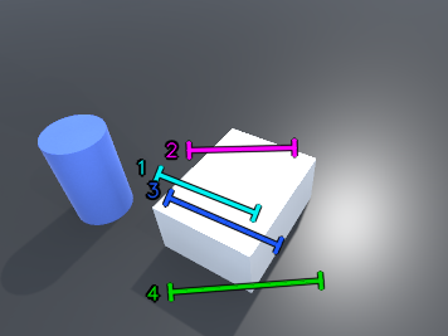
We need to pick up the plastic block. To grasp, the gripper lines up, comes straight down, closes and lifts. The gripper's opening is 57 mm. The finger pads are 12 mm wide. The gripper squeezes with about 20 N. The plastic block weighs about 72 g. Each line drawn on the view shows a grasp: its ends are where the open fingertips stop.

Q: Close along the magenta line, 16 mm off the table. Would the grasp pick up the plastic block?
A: No.
